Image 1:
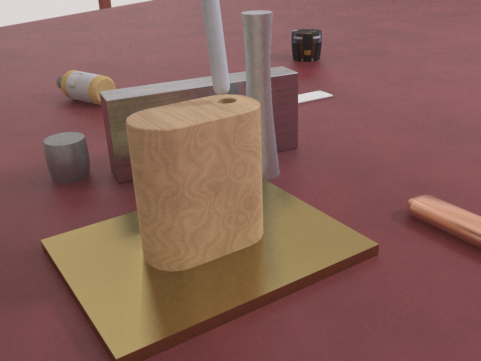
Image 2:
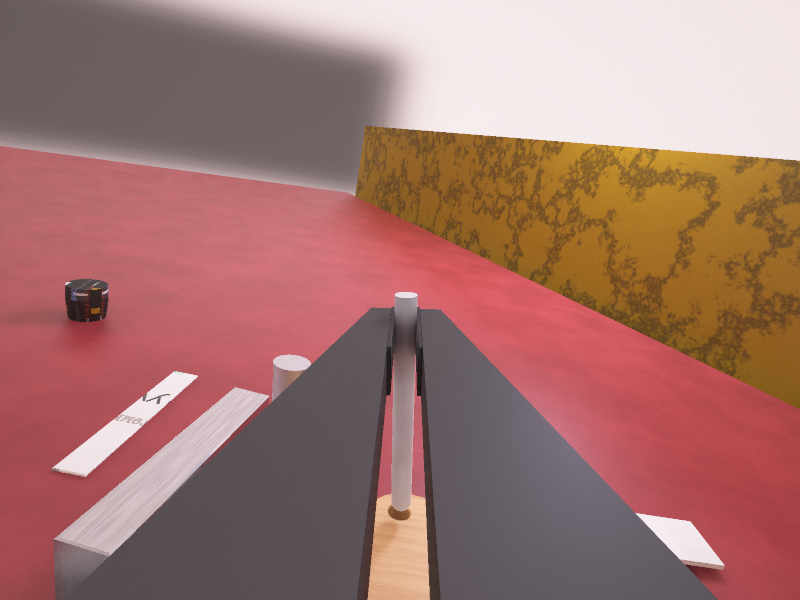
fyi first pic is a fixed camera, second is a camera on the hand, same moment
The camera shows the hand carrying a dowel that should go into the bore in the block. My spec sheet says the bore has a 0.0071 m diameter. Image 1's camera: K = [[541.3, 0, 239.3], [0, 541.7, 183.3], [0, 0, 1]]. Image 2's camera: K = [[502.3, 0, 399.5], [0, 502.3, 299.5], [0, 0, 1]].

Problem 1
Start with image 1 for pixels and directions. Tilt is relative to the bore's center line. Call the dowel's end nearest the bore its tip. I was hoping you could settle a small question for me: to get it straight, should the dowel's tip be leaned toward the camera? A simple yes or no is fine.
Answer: No
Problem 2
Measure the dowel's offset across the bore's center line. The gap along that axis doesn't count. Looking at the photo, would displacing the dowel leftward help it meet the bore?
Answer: No
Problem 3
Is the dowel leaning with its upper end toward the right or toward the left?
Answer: Its upper end is leaning toward the left.
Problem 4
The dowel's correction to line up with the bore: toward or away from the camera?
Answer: Away
